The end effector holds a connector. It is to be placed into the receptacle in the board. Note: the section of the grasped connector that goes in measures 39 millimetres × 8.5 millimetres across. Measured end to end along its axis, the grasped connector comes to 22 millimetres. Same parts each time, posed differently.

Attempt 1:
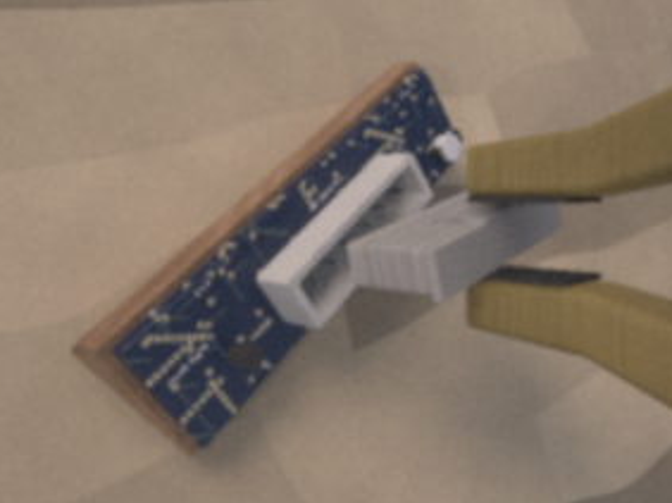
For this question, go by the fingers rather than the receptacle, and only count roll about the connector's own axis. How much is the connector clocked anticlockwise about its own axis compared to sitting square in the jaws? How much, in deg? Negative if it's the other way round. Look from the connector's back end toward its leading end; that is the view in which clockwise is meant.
15

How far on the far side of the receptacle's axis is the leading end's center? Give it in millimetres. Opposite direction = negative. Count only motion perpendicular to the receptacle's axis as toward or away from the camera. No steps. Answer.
5

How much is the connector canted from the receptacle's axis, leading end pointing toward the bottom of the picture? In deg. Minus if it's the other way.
0

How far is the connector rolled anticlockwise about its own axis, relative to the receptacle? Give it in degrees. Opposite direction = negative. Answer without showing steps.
-22
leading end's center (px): (417, 233)

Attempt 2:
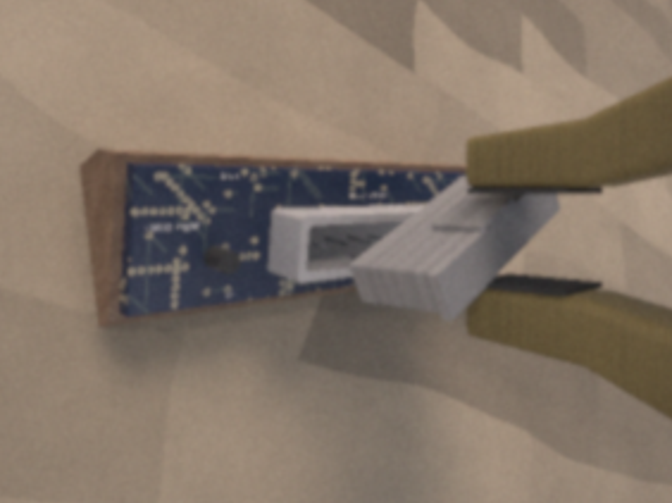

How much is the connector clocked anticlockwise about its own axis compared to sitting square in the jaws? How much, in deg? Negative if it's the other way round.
26

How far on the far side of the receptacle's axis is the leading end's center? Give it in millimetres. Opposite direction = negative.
2

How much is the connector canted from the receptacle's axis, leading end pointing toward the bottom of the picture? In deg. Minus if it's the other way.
7

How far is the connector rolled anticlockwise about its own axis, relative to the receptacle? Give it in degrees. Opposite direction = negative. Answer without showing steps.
26
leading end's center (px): (417, 233)

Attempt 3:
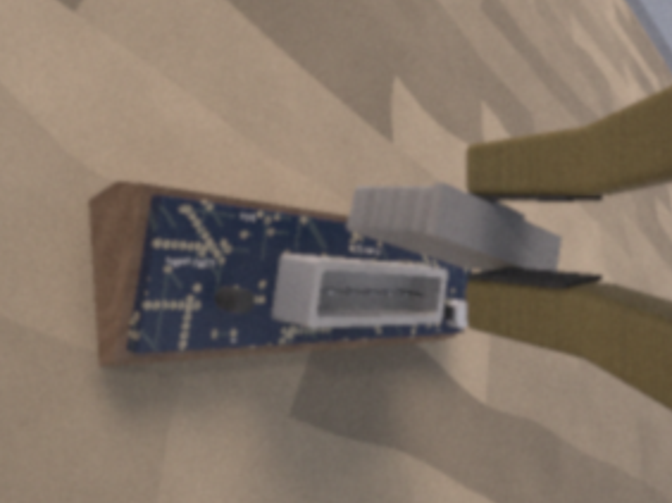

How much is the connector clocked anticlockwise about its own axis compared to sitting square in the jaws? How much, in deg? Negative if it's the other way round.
-16

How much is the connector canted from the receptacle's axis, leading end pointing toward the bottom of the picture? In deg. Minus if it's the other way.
2

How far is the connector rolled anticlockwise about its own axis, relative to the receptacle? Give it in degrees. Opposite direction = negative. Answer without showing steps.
-8
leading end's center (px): (417, 231)

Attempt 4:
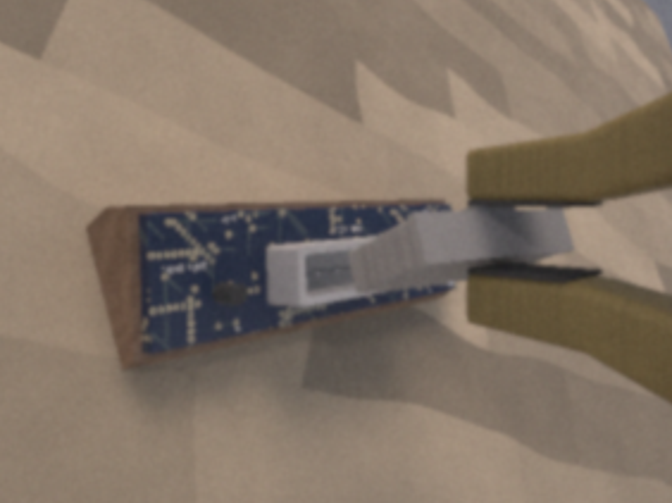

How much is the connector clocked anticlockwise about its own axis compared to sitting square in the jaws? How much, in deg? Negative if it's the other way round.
-1

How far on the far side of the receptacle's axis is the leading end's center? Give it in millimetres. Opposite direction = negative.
-5

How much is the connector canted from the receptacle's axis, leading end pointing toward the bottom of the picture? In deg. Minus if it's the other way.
16

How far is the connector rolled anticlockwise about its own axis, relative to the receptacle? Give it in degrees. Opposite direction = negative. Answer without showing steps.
-3
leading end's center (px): (428, 265)

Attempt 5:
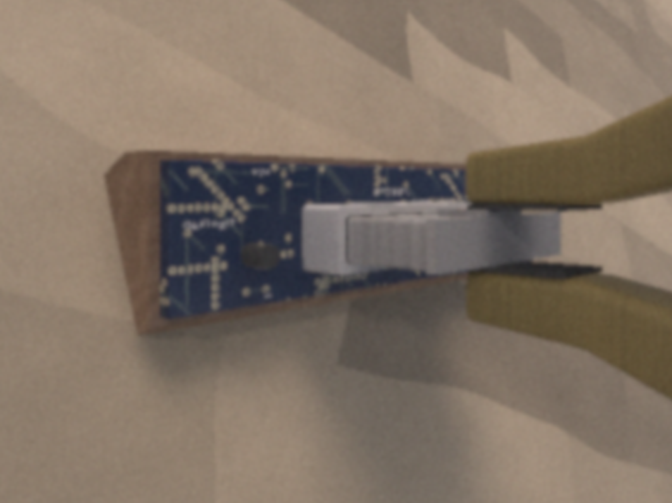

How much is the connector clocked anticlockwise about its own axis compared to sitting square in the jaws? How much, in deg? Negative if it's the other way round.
0

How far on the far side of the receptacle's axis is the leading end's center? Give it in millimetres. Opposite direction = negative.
0

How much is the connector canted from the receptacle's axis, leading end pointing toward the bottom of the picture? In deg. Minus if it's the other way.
0

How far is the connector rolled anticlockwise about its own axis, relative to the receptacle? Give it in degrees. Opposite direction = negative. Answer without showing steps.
0
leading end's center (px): (417, 234)

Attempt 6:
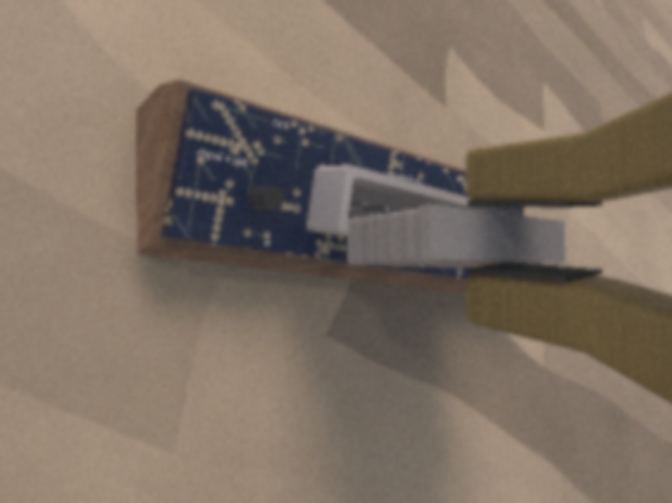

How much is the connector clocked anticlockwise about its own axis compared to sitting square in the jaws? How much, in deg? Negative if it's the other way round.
-6

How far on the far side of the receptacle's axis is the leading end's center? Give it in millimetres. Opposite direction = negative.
-1

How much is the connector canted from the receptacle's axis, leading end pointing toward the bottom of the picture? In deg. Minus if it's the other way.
7

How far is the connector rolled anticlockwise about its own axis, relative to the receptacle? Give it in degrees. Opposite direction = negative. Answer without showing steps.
5
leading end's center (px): (420, 245)

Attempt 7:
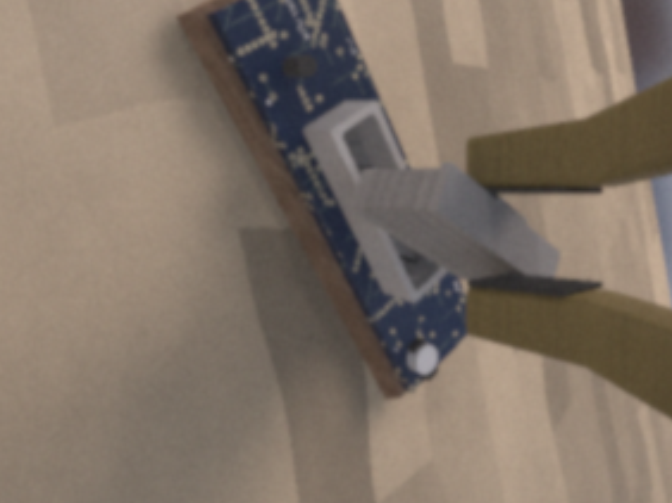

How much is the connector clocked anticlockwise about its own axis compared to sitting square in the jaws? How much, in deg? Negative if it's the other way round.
-26

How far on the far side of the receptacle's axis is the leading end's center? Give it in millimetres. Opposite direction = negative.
4

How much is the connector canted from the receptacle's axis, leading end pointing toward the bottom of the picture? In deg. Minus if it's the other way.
6

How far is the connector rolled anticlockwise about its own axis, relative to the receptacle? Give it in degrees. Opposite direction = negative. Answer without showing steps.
31
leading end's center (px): (417, 229)

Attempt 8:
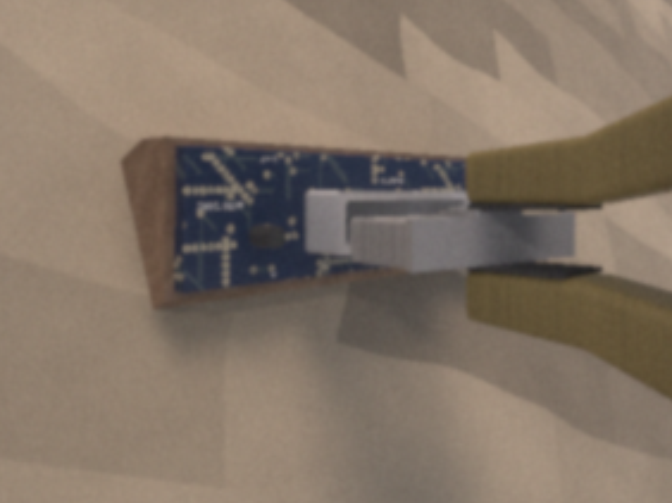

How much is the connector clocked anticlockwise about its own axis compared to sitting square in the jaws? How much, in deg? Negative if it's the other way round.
0

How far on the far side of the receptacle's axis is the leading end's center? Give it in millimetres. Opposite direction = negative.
-2

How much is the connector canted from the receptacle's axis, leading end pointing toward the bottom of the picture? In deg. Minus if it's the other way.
0

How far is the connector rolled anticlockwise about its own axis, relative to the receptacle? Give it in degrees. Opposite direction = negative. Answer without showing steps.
0
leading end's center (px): (431, 235)
